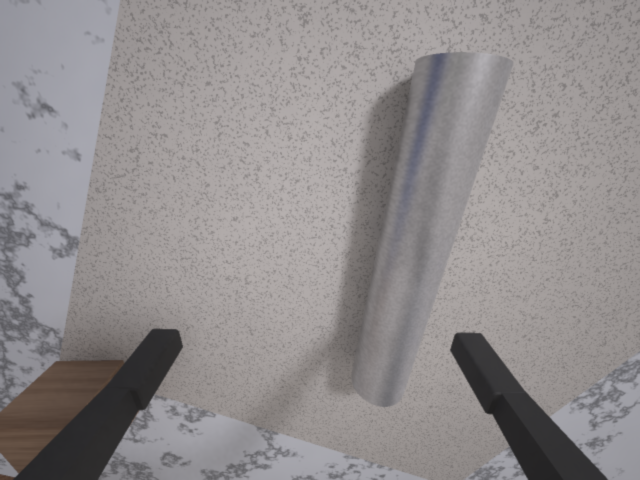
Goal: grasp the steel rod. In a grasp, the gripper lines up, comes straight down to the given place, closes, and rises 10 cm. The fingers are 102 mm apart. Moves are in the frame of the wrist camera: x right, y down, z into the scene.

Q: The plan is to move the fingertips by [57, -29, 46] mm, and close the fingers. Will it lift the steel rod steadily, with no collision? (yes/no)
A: yes
